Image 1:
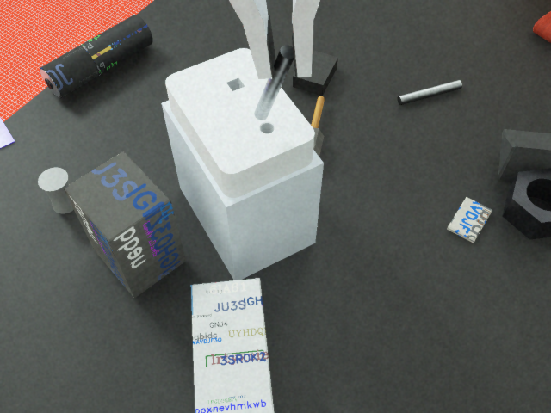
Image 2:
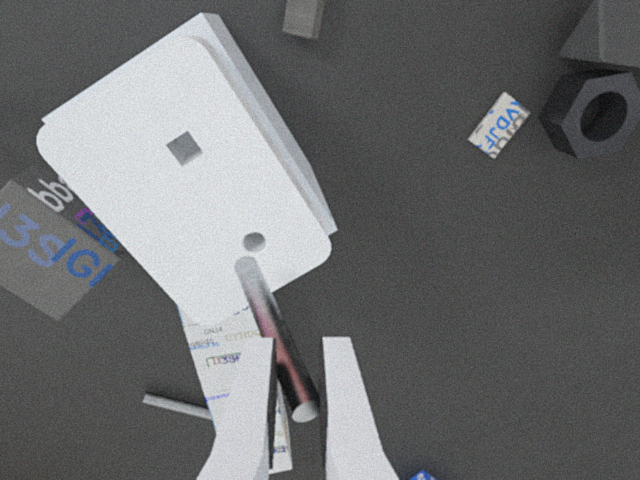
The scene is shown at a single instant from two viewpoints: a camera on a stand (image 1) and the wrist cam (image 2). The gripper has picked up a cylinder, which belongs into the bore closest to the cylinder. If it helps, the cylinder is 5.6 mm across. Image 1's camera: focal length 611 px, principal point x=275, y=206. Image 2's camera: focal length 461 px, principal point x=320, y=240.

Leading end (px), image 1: x=261, y=114
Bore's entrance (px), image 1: x=267, y=127
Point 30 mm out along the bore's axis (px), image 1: x=266, y=74
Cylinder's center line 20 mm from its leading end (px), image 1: x=273, y=86
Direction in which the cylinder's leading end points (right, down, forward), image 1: [-0.24, 0.38, 0.89]
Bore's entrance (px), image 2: x=254, y=243
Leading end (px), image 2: x=245, y=265
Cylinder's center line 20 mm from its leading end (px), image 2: x=270, y=324
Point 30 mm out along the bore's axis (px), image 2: x=256, y=310
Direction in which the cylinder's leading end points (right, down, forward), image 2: [-0.38, -0.56, 0.74]
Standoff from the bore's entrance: 9.3 mm
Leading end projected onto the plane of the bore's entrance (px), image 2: x=245, y=247
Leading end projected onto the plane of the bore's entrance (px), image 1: x=261, y=129
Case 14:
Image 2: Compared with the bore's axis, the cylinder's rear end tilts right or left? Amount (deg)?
15° right
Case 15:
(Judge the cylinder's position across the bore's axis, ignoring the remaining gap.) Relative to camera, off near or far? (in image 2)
Far
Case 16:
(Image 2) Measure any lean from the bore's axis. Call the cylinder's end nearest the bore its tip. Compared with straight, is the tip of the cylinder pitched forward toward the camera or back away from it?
The tip is pitched forward toward the camera.
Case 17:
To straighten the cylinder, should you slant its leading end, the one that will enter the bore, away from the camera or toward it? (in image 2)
away
